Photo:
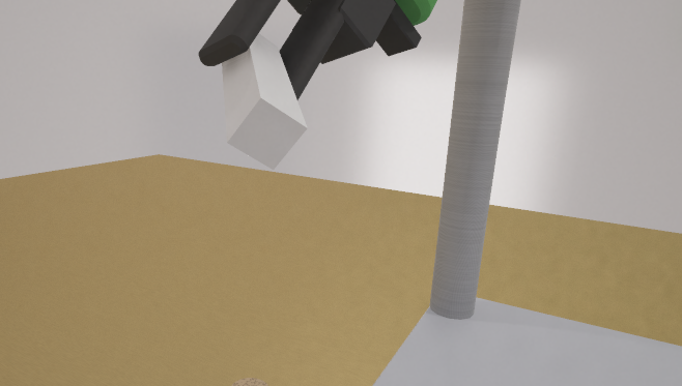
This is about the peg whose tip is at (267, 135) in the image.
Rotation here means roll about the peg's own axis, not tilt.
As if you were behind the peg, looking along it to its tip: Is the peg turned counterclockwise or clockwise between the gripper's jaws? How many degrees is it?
12 degrees clockwise
